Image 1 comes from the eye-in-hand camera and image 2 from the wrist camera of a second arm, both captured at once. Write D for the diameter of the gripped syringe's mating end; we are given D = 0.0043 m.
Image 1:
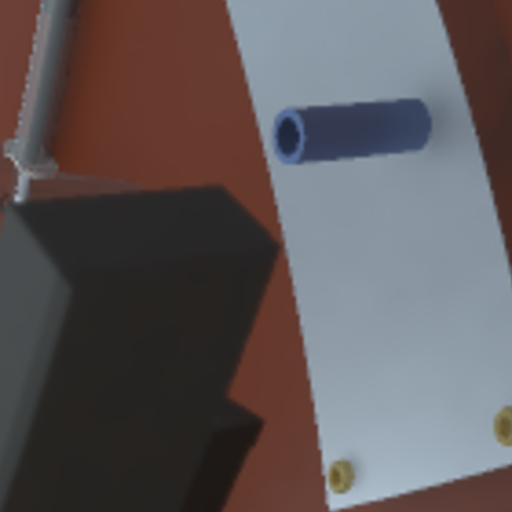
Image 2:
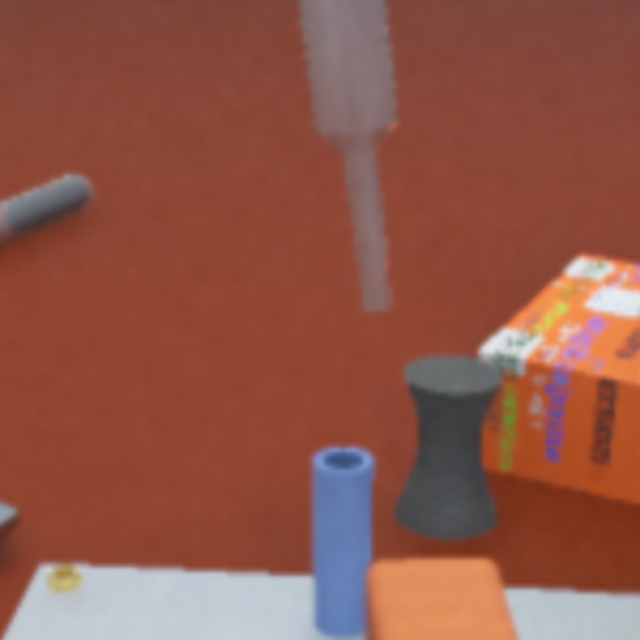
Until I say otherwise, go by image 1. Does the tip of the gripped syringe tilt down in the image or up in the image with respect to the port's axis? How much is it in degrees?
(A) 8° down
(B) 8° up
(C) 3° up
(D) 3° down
A
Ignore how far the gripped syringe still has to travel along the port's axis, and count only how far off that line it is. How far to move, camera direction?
5 mm toward the camera.
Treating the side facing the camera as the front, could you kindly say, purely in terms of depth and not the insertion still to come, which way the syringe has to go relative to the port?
Toward the front
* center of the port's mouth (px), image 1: (288, 136)
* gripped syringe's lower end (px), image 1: (136, 194)
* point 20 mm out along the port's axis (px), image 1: (181, 145)
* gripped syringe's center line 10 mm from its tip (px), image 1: (78, 188)
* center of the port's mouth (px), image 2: (343, 460)
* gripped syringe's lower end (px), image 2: (377, 308)
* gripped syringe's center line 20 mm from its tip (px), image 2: (360, 155)
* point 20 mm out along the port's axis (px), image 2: (344, 326)
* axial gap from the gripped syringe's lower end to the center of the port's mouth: 25 mm
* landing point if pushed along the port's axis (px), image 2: (373, 482)
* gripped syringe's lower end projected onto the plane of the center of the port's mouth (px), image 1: (272, 181)
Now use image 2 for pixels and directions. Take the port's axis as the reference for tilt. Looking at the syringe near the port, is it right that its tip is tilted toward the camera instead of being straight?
Yes
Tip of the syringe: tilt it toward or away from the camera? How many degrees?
Away, 5°
